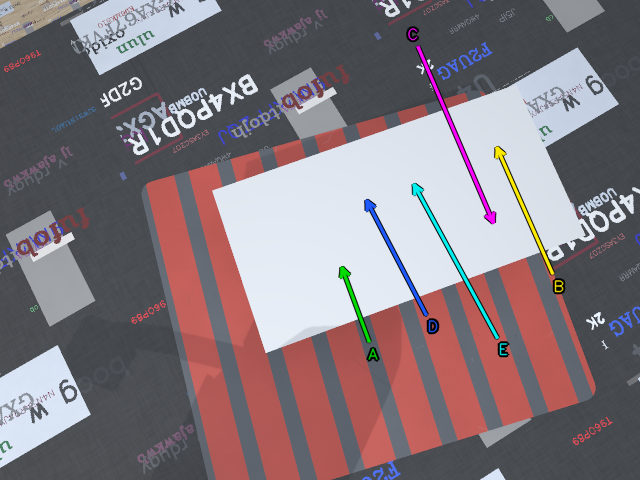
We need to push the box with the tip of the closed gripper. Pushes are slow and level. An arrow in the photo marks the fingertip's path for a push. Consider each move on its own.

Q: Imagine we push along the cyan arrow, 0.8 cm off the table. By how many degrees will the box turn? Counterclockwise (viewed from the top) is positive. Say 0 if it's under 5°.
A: 36

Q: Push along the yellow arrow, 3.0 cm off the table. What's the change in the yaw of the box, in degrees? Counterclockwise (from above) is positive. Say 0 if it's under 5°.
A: 31
